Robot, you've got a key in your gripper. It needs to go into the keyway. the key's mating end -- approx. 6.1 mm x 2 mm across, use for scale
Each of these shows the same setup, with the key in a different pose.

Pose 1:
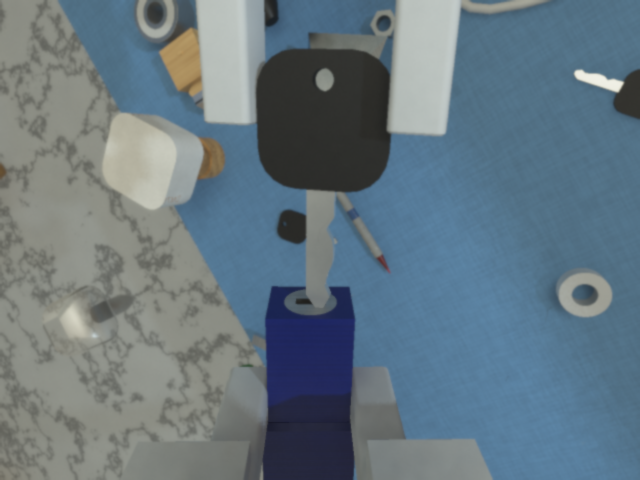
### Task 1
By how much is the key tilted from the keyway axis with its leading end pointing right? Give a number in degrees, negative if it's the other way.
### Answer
0
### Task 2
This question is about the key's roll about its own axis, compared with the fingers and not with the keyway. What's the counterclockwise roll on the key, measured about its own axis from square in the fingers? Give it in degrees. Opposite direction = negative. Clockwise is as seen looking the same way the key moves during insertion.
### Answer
+5
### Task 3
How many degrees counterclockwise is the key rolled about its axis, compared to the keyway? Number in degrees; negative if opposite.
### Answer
-13
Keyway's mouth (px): (310, 301)
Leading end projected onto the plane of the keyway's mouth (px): (319, 306)
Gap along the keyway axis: 0 mm

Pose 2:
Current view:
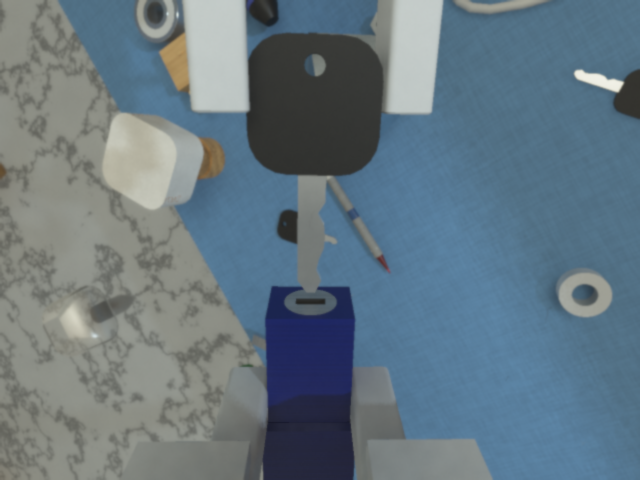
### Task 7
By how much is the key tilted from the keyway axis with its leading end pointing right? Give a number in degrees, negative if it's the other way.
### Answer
0
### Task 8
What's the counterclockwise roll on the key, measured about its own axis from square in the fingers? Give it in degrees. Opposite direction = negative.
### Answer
-12
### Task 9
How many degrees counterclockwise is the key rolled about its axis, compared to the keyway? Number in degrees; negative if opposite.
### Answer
0
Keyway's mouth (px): (310, 301)
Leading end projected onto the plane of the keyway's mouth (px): (310, 301)
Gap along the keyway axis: 3 mm

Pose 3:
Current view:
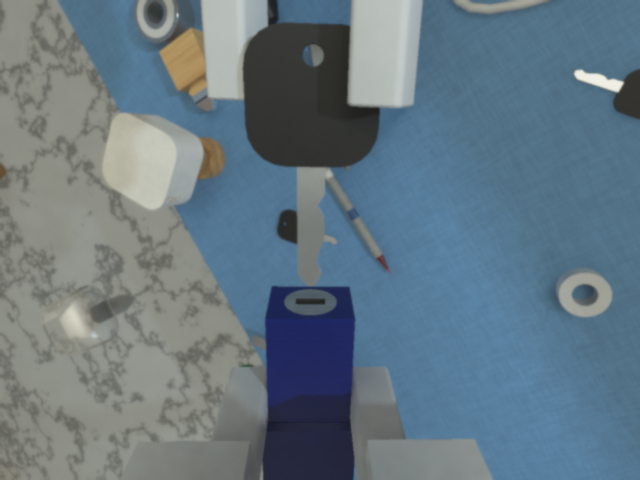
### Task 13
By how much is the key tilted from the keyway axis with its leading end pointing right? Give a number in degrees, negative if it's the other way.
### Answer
0
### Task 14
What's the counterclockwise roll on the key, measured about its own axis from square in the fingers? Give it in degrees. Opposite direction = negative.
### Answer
+27
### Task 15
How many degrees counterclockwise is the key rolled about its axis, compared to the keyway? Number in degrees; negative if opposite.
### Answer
0
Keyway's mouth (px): (310, 301)
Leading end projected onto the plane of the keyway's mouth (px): (310, 301)
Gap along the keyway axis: 4 mm

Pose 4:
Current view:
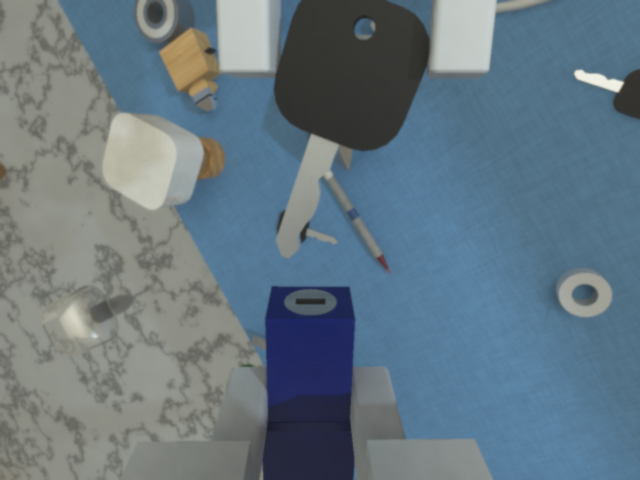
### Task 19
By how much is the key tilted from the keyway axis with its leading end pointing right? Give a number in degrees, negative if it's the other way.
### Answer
-18
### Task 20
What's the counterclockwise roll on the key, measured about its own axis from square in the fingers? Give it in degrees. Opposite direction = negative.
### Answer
0
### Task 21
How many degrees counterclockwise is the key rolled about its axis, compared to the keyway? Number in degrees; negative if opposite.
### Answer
-12
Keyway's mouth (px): (310, 301)
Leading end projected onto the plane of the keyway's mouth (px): (286, 301)
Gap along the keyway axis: 11 mm

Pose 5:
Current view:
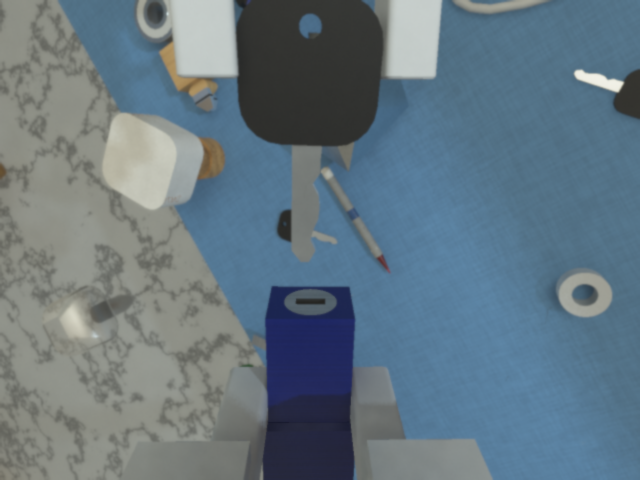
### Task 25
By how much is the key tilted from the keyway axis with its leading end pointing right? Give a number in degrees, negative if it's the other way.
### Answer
-1
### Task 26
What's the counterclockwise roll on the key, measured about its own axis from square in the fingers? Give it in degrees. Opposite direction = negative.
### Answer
-10
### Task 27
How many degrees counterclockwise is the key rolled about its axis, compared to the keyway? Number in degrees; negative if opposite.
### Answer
0
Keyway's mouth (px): (310, 301)
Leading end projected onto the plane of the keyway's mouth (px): (304, 295)
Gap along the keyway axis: 9 mm

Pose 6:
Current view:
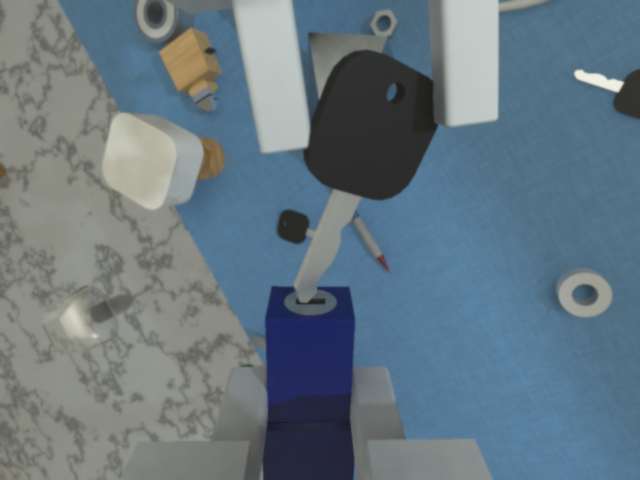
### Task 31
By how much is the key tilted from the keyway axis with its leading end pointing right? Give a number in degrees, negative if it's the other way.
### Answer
-21
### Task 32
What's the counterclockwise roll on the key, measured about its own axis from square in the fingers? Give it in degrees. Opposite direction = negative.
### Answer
+25
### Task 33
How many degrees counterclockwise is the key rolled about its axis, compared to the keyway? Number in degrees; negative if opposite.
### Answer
+25
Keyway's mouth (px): (310, 301)
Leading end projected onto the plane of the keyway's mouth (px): (301, 305)
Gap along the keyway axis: 1 mm

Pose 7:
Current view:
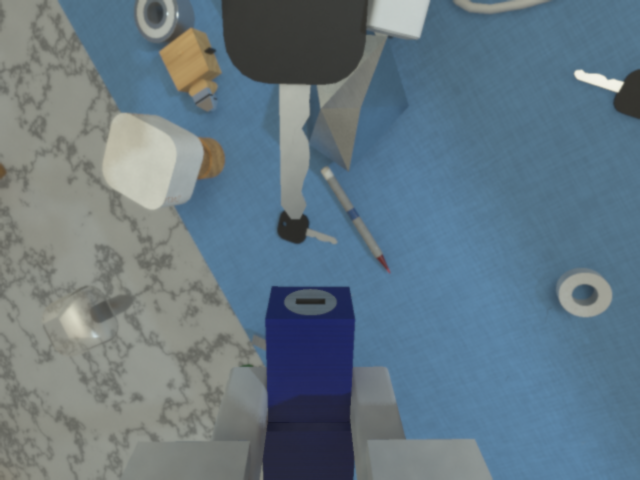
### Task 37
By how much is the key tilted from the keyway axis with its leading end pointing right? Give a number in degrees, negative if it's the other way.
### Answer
0
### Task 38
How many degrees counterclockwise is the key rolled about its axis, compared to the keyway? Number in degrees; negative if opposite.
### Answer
0
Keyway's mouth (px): (310, 301)
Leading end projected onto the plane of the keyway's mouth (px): (295, 300)
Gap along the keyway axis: 20 mm

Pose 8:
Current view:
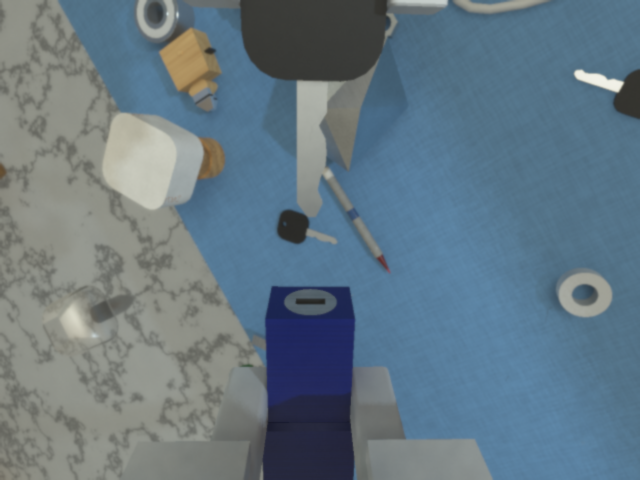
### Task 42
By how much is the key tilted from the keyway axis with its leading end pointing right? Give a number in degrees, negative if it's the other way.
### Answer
0
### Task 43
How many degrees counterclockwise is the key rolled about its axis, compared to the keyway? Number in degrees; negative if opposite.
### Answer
0
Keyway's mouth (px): (310, 301)
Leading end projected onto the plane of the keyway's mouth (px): (310, 301)
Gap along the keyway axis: 21 mm
